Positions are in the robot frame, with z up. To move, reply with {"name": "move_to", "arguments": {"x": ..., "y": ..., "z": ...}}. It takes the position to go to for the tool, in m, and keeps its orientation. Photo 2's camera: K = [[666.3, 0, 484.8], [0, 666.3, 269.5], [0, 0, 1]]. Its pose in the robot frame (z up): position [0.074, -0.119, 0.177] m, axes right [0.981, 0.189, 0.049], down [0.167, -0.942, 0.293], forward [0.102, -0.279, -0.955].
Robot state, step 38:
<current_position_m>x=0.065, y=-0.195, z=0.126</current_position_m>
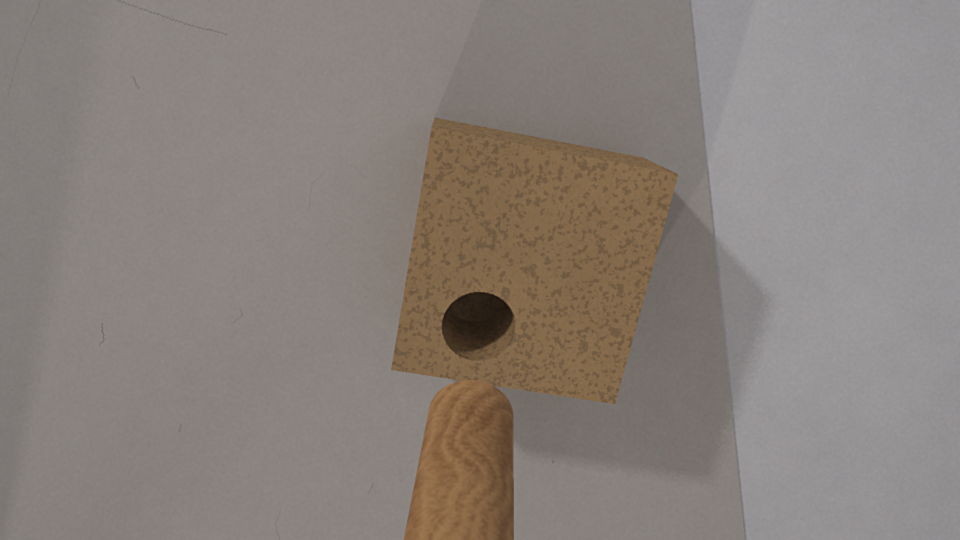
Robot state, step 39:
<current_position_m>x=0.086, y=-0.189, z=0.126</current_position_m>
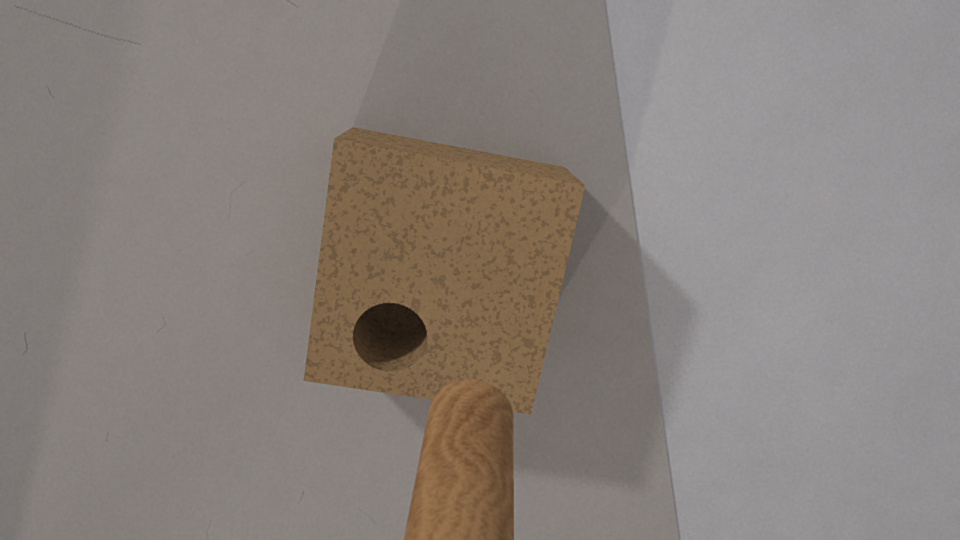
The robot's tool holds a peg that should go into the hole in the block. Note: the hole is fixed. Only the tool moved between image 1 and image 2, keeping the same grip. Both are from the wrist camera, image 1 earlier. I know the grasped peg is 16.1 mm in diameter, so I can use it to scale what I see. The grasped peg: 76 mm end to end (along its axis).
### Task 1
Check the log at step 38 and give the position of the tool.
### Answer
x=0.065, y=-0.195, z=0.126
